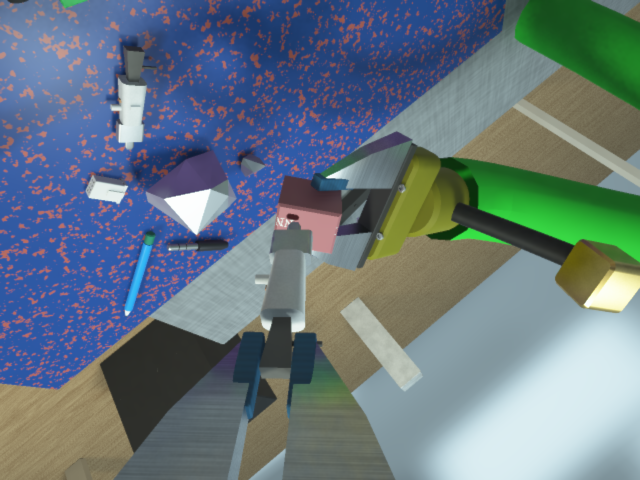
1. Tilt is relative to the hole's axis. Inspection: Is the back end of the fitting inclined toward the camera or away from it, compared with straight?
The back end is inclined 9° away from the camera.

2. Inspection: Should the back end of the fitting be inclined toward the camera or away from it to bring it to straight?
The back end should be inclined 9° toward the camera.

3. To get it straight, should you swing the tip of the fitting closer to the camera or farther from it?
farther

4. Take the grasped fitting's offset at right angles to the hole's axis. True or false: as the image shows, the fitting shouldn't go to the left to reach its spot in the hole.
False

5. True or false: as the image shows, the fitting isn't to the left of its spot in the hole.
True

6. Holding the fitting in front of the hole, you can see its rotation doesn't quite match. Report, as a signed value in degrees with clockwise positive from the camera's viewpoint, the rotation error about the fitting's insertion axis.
-12 degrees

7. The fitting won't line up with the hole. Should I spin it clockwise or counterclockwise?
Spin it 12° clockwise.

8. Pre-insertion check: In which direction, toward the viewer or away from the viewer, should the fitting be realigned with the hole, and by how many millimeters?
Away from the viewer, 10.1 mm

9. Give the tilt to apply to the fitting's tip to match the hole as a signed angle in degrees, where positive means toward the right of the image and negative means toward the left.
+2°

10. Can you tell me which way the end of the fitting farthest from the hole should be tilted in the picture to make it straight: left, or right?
Left

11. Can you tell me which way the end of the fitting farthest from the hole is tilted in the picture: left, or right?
Right
